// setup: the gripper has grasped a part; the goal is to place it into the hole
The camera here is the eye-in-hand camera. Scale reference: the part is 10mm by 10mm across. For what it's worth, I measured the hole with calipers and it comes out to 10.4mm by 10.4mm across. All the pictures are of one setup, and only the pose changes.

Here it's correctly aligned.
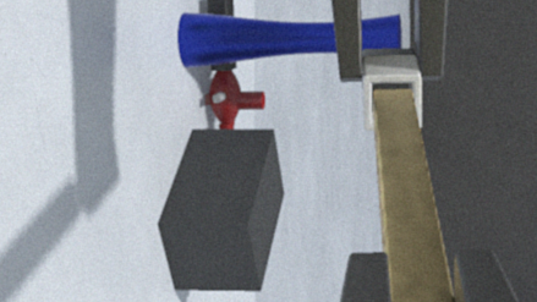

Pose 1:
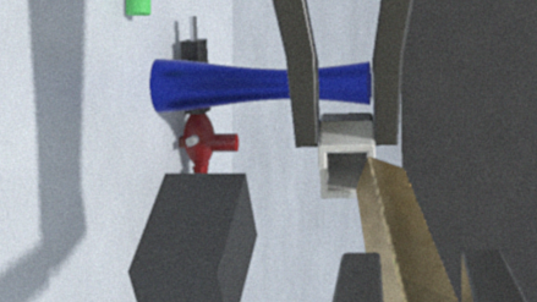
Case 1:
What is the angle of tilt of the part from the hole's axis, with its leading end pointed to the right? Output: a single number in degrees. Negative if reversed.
-2
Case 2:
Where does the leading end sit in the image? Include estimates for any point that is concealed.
(380, 180)
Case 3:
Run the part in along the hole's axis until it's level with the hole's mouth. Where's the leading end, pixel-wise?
(379, 173)
